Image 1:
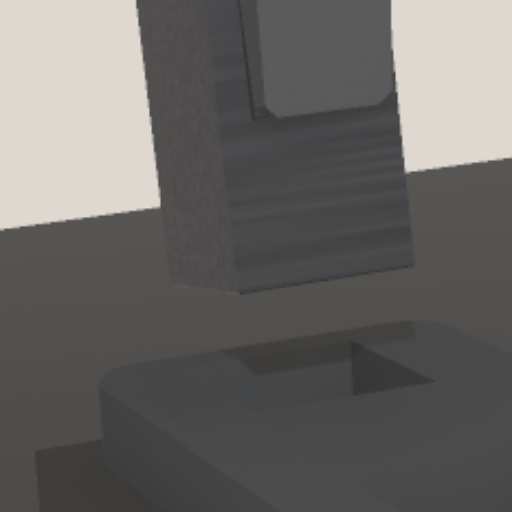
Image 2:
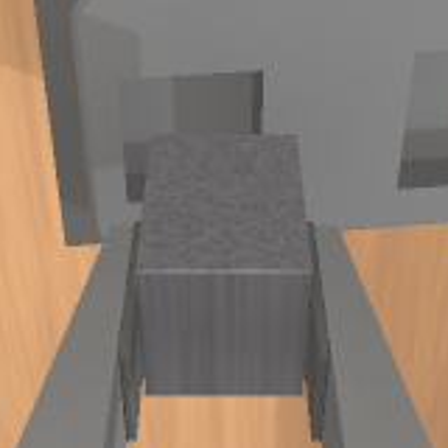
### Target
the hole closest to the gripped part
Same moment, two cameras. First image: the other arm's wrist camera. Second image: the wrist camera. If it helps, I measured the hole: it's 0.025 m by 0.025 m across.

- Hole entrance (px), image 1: (304,374)
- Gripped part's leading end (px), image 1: (289,276)
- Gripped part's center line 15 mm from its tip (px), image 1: (276,156)
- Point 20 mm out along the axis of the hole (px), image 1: (297,222)
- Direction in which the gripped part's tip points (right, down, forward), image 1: [0.12, 0.98, 0.18]
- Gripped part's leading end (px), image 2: (224,194)
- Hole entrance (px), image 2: (192,139)
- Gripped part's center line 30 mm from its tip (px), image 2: (224,308)
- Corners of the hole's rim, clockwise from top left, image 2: (117,79), (263,70), (260,193), (127,203)
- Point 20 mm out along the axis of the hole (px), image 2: (207,200)
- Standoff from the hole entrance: 14.1 mm
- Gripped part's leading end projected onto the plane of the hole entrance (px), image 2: (213,152)
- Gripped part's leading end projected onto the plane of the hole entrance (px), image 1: (295,384)
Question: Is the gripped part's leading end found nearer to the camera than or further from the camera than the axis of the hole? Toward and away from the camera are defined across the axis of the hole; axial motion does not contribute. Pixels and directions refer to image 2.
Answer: Further
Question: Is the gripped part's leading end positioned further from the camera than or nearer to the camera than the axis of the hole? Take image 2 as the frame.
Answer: Further
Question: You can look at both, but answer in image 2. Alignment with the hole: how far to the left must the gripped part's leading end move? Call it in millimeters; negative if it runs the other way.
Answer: 2.9
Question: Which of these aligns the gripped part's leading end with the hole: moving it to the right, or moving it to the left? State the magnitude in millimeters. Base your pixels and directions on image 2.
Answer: Left, 2.9 mm
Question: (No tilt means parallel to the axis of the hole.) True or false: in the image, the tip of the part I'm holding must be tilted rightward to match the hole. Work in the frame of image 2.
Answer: False
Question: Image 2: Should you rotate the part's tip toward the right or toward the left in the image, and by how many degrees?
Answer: Toward the left, 8°
